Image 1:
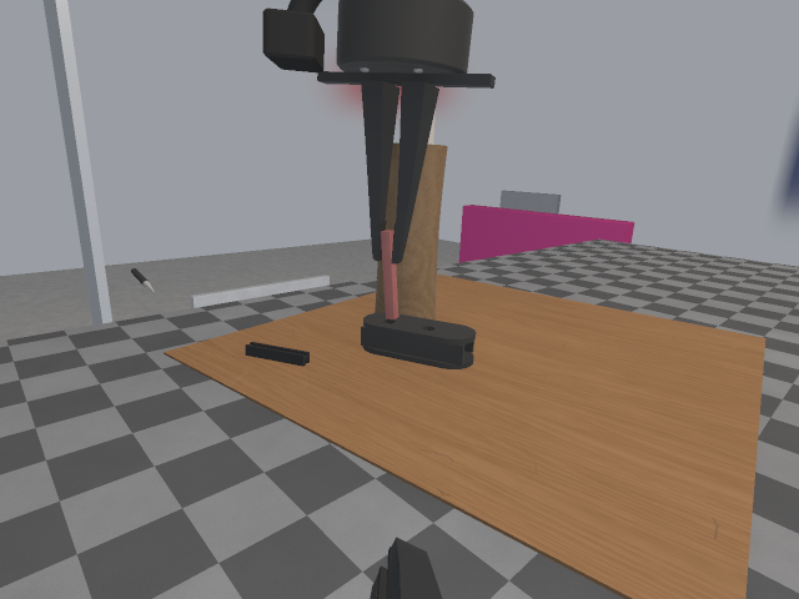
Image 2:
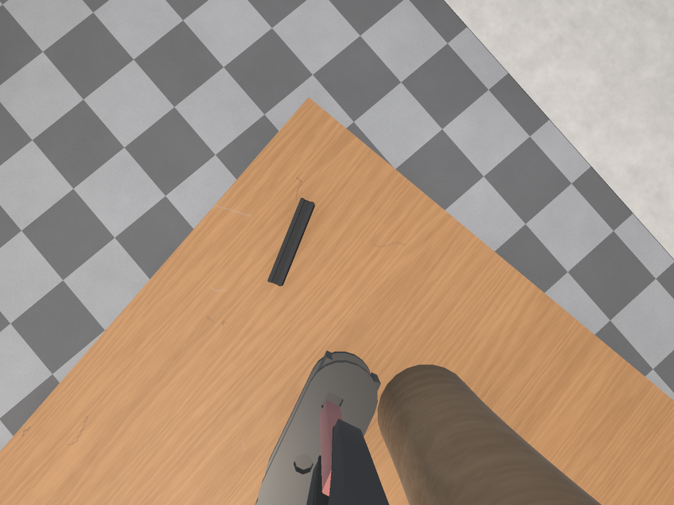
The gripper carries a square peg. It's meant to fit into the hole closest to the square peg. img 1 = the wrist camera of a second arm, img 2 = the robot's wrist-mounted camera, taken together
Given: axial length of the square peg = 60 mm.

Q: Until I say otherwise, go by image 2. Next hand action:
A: Tilt the square peg's rear end 2° left and 5° away from the camera, pivoting on its tip. Move the square peg 1.0 mm right and 2.1 mm towards the camera. Then slide it straight in.
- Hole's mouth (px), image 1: [389, 321]
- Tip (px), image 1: [392, 317]
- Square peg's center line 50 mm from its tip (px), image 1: [388, 245]
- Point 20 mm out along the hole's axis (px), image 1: [389, 293]
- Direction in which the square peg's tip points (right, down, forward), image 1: [0.05, 0.97, 0.24]
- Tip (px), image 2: [330, 411]
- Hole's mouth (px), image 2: [332, 403]
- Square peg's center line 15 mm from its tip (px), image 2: [331, 423]
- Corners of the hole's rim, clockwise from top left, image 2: [328, 391], [343, 399], [336, 415], [320, 407]
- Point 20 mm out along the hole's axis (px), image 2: [332, 423]
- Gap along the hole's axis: 3.1 mm
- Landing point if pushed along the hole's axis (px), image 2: [330, 408]
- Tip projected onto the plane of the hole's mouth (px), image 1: [392, 322]

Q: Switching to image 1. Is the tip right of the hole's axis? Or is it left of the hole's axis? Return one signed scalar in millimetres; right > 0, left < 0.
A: 2.2

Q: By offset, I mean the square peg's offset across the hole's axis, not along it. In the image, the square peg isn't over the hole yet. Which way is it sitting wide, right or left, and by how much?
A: Right, 2.2 mm
